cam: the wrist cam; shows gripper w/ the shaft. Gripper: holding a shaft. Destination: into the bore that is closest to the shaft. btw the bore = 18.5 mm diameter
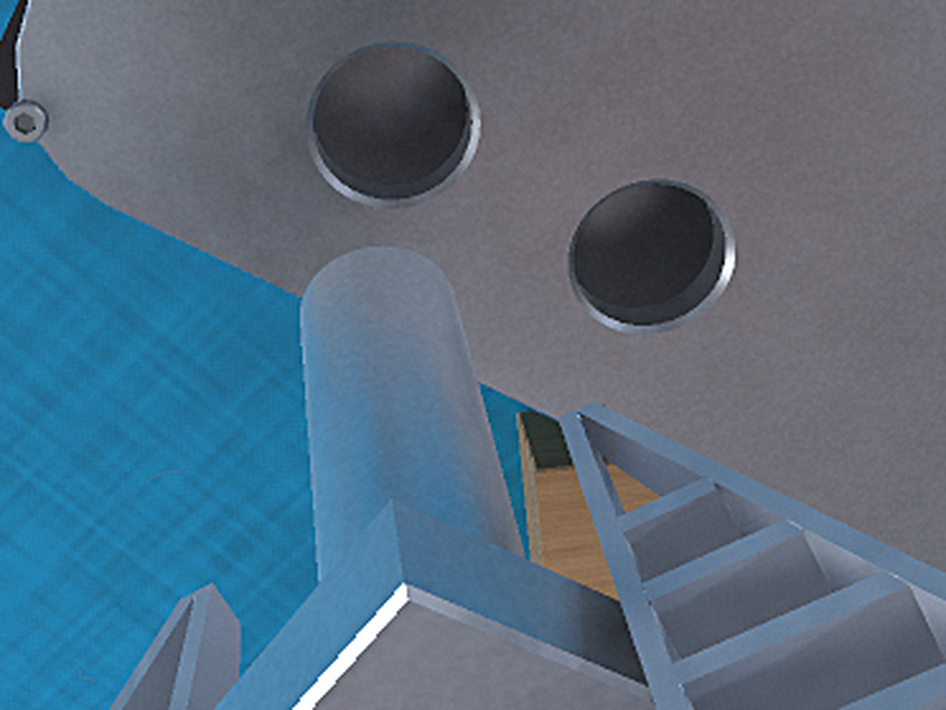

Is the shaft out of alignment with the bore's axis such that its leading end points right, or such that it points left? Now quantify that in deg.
Left, 2°

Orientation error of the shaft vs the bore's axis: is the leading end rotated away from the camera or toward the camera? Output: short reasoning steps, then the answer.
Leading end at [376, 301]
30 mm back along its center line: [414, 527]
If it were straight, that would be at [394, 475]
The difference has a component of 58.3 px away from the camera
At about 11.5 px/mm, that's 58.3 / 11.5 = 5.1 mm
Its back end leans asin(5.1 / 30) = 10° that way, so its leading end points toward the camera
Final answer: Toward

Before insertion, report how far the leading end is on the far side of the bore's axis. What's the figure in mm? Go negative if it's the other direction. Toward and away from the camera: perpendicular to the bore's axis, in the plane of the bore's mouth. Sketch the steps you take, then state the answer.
Leading end at [376, 301], bore at [393, 126]
Gap along the axis ≈ 24.7 mm
Pushed straight in, it lands at [366, 211]
Its miss has a component of 80.0 px away from the camera
Scale that way ≈ 8.15 px/mm
Offset = 80.0 / 8.15 = 9.8 mm
Final answer: +9.8

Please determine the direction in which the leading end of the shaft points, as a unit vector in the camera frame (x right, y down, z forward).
[-0.07, -0.45, 0.89]

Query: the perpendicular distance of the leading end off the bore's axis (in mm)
10.8 mm
